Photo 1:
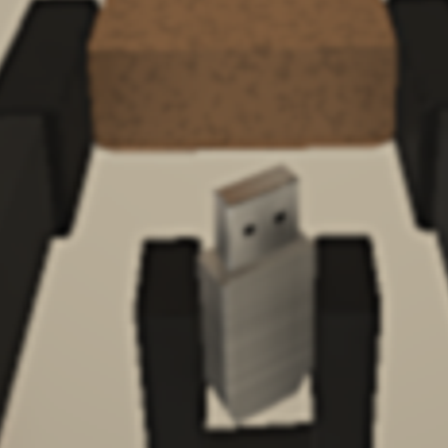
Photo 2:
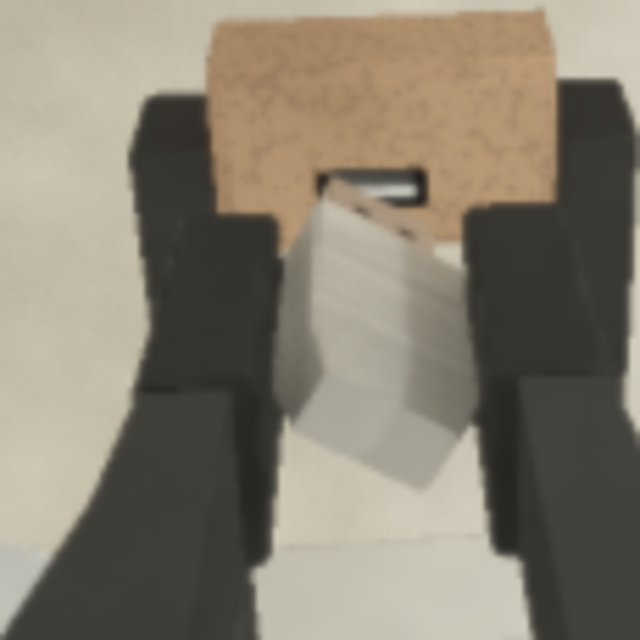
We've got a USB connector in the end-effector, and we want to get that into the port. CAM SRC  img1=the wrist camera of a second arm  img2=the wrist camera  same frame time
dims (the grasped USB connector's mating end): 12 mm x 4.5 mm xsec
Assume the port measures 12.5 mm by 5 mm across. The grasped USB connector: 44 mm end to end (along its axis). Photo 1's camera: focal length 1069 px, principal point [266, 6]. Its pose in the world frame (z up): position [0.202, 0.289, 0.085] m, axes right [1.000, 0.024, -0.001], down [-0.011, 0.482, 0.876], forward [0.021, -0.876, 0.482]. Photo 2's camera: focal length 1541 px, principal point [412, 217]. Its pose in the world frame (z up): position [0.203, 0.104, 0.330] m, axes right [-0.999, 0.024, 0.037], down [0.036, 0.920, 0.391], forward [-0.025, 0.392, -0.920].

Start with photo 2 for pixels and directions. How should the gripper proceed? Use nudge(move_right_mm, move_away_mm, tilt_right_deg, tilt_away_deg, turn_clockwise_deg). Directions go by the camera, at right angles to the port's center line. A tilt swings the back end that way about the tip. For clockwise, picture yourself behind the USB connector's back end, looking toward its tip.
nudge(-0.1, 1.9, 0, 6, -31)

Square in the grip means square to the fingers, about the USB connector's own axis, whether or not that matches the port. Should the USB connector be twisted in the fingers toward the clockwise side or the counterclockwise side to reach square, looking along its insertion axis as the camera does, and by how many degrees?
the counterclockwise side, 31.4 degrees

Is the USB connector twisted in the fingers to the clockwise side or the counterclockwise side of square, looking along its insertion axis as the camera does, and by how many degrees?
the clockwise side, 31.4 degrees
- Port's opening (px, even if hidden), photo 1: [256, 125]
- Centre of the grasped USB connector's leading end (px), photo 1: [256, 183]
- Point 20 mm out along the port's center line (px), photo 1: [258, 246]
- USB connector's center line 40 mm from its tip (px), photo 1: [259, 379]
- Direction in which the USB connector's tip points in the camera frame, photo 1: [-0.01, -0.87, -0.49]
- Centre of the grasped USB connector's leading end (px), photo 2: [373, 218]
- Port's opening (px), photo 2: [371, 188]
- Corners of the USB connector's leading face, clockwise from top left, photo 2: [333, 174], [433, 227], [412, 261], [312, 210]
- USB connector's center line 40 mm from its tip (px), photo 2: [376, 409]
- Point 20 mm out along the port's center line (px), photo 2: [373, 280]
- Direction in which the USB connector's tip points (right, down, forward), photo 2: [-0.03, -0.38, 0.92]
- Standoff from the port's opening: 10.6 mm
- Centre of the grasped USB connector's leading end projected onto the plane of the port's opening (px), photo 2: [372, 173]
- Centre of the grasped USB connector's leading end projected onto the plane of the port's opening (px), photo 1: [255, 119]

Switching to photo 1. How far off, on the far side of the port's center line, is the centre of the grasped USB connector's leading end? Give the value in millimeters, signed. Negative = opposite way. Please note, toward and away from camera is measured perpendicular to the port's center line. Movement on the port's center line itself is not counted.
1.9
